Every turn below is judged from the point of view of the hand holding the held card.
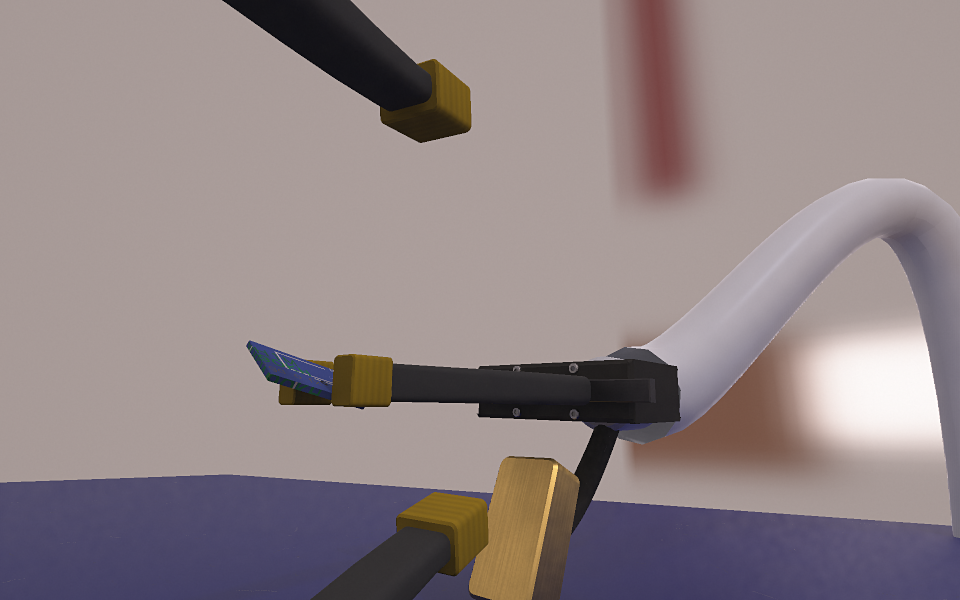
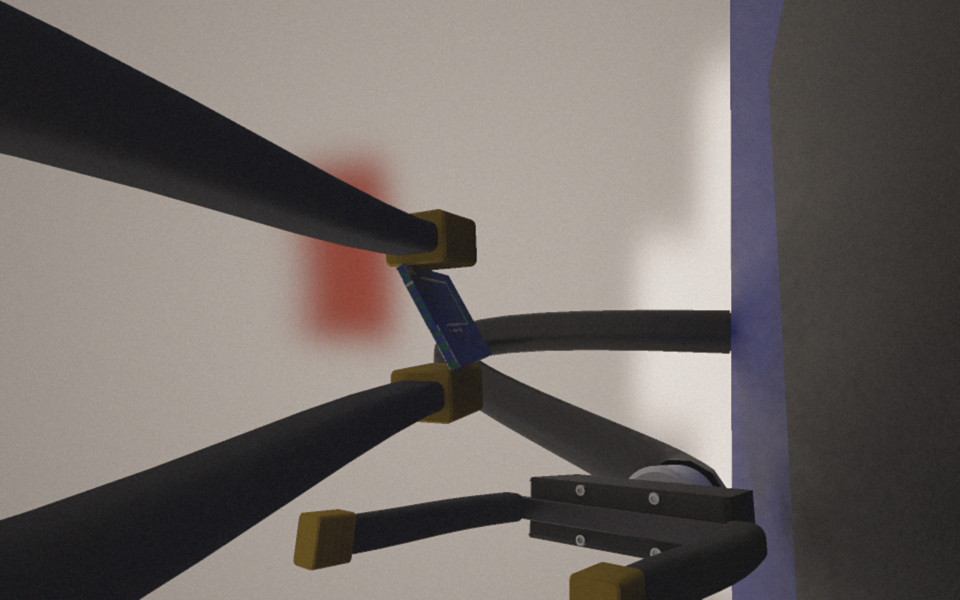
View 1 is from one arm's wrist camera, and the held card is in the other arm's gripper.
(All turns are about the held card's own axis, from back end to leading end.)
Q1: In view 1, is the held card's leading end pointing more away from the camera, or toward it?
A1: toward
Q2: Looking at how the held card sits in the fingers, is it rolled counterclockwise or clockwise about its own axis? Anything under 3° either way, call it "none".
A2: counterclockwise
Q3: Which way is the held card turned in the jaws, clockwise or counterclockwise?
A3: counterclockwise
